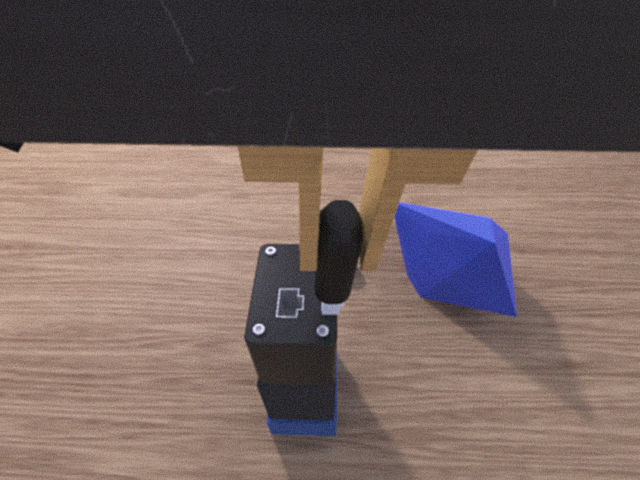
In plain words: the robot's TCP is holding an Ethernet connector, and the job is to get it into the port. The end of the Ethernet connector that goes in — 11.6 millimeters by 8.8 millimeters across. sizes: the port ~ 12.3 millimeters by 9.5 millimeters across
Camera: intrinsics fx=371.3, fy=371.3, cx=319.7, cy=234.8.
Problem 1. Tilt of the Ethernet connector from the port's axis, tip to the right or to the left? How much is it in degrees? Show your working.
Tip at [329, 300]
50 mm back along its center line: [339, 228]
If it were straight, that would be at [331, 212]
The difference has a component of 6.1 px to the right
At about 3.4 px/mm, that's 6.1 / 3.4 = 1.8 mm
Its back end leans asin(1.8 / 50) = 2° that way, so its tip points to the left
Final answer: Left, 2 degrees
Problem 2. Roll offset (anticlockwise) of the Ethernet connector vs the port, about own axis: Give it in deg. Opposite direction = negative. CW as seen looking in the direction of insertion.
3
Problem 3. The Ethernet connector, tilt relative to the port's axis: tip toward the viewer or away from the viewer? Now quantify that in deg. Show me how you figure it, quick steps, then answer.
If it were straight, the Ethernet connector would be seen about 31° from end-on
It's seen about 25° from end-on
Its back end leans 31 - 25 = 6° toward the viewer, so its tip points away from the viewer
Final answer: Away, 6 degrees
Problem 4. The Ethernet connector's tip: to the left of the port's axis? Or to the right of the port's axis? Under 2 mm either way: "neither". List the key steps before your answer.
Tip at [329, 300], port at [287, 302]
Gap along the axis ≈ 0.9 mm
Pushed straight in, it lands at [329, 302]
Its miss has a component of 41.7 px to the right
Scale that way ≈ 2.49 px/mm
Offset = 41.7 / 2.49 = 16.7 mm
Final answer: Right
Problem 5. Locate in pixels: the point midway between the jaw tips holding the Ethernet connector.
[337, 247]
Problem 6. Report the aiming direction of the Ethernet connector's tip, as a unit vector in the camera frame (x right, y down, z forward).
[-0.04, 0.56, 0.82]
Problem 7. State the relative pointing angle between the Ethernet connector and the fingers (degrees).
0 degrees
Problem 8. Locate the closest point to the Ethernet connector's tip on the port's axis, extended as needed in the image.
[287, 301]
